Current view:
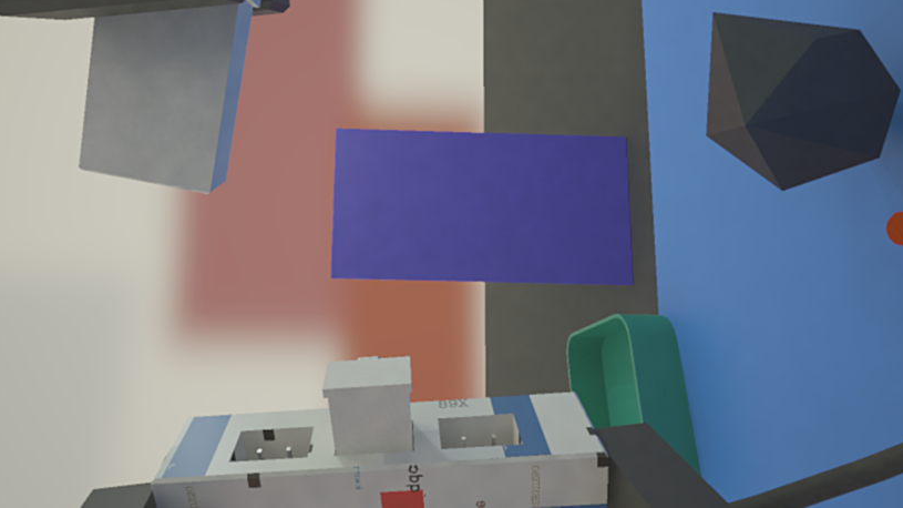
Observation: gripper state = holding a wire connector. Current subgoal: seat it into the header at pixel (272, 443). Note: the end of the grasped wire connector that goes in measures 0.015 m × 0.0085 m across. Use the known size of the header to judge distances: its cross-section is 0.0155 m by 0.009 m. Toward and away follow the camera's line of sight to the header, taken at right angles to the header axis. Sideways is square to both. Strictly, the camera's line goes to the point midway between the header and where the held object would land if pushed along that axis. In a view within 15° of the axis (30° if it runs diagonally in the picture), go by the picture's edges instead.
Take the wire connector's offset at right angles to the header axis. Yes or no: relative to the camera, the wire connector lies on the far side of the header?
No
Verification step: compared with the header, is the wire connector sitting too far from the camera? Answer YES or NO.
NO
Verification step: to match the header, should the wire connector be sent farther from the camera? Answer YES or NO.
YES
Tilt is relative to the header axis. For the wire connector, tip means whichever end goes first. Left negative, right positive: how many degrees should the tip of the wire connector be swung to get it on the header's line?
18°
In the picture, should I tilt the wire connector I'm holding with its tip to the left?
No
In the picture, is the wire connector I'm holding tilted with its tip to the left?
Yes
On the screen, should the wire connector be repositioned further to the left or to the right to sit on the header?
It should be repositioned further to the right.
